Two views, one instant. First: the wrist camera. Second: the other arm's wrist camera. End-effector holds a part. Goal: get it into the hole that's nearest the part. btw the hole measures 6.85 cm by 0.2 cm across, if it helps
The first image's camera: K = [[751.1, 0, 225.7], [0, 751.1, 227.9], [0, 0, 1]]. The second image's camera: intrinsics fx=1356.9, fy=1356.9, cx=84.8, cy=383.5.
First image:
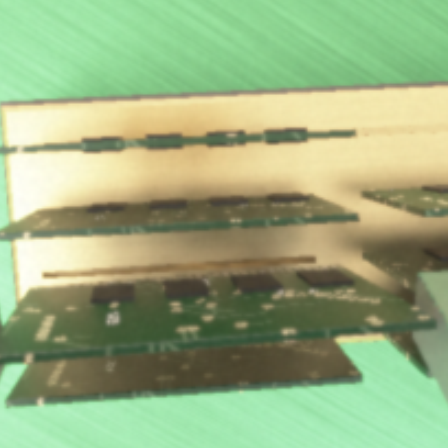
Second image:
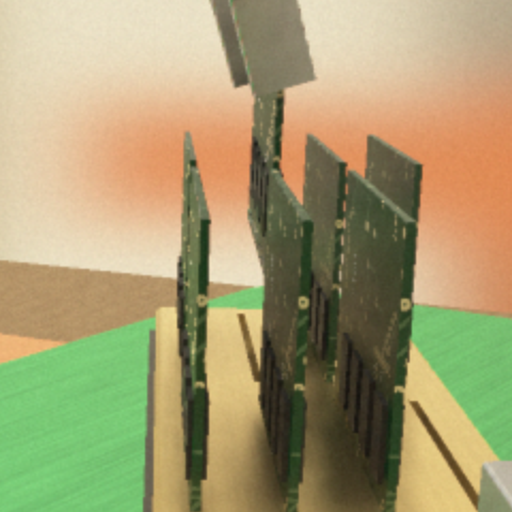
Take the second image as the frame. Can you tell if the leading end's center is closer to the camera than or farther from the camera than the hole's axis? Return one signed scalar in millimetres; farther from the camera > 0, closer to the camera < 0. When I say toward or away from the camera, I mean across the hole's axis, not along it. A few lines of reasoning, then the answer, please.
Leading end at (259, 249), hole at (248, 344)
Gap along the axis ≈ 23.6 mm
Pushed straight in, it lands at (254, 345)
Its miss has a component of 1.6 px closer to the camera
Scale that way ≈ 0.99 px/mm
Offset = 1.6 / 0.99 = 1.6 mm
=> -1.6
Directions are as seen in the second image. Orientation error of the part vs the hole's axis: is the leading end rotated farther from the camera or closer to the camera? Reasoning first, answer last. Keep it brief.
If it were straight, the part would be seen about 80° from end-on
It's seen about 77° from end-on
Its rear end leans 80 - 77 = 3° closer to the camera, so its leading end points farther from the camera
=> Farther
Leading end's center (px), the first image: (188, 278)
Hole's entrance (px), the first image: (180, 267)
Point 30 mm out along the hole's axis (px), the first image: (181, 291)
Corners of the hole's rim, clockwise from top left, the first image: (45, 271), (311, 255), (312, 263), (46, 279)
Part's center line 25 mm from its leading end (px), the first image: (199, 302)
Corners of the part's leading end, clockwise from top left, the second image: (247, 219), (253, 220), (273, 285), (265, 285)
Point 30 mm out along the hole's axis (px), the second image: (253, 221)
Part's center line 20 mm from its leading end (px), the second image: (263, 165)
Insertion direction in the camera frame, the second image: [-0.01, 0.96, 0.27]
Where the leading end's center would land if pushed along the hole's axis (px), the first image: (186, 261)
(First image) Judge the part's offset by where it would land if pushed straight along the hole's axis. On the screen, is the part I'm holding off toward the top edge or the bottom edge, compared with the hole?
top
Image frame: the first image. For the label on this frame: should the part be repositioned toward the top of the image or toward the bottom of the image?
Bottom
